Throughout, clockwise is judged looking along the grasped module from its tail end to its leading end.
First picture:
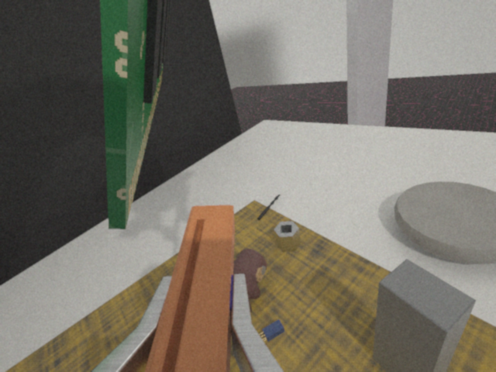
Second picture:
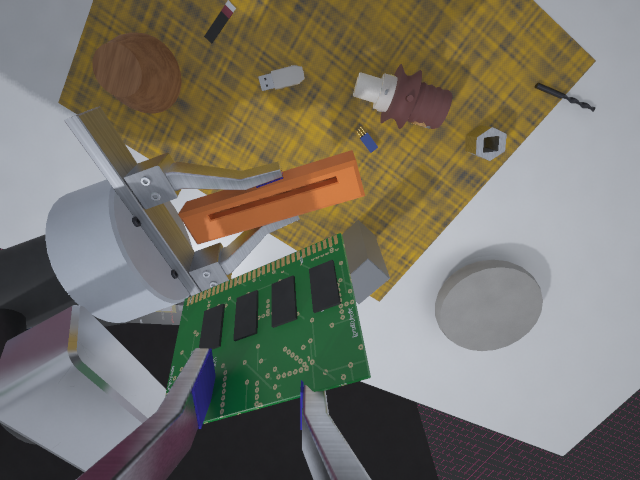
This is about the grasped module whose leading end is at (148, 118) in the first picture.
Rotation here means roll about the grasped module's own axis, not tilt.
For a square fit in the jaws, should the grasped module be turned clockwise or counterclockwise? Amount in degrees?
clockwise, 29°
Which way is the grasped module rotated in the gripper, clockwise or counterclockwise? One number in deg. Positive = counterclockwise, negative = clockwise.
+29
